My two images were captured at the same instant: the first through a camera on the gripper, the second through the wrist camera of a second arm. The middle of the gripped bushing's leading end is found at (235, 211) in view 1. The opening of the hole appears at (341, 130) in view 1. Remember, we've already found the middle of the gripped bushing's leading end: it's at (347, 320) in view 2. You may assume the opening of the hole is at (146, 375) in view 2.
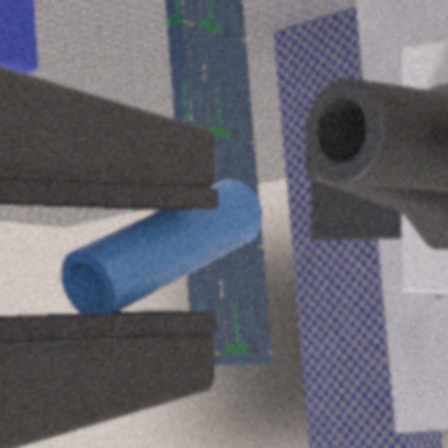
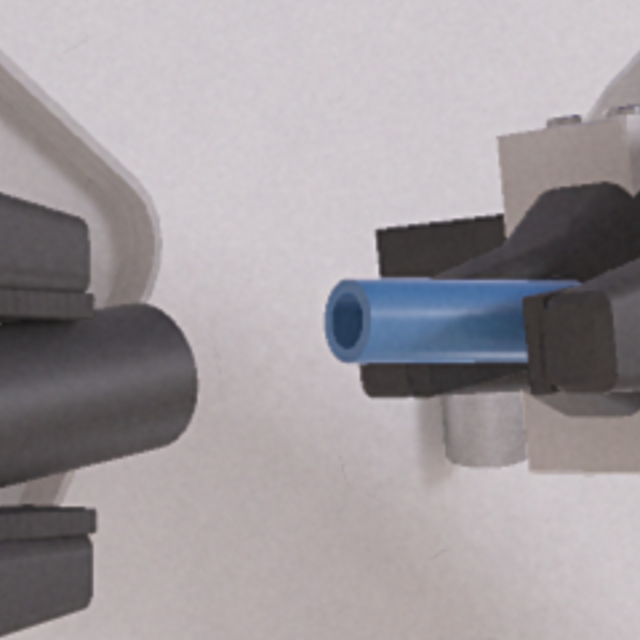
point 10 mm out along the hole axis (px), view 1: (285, 124)
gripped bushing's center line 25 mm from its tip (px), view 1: (92, 283)
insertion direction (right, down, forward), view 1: [0.73, -0.02, 0.68]
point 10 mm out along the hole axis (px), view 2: (222, 360)
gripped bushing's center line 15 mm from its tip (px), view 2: (482, 321)
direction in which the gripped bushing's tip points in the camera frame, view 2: [-0.91, 0.03, -0.42]
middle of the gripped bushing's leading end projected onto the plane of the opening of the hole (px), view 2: (229, 343)
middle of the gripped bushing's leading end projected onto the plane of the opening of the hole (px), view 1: (326, 214)
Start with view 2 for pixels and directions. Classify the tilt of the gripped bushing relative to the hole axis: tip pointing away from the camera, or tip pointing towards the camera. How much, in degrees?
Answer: away, 18°
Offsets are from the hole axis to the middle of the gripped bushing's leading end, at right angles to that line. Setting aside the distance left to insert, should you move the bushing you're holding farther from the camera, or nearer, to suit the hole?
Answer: Farther
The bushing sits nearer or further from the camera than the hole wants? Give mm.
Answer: Nearer, 10 mm.
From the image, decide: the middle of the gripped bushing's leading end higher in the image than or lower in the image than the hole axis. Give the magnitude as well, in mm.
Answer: higher, 1 mm
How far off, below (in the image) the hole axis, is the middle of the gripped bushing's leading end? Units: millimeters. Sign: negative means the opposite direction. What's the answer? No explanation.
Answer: -1
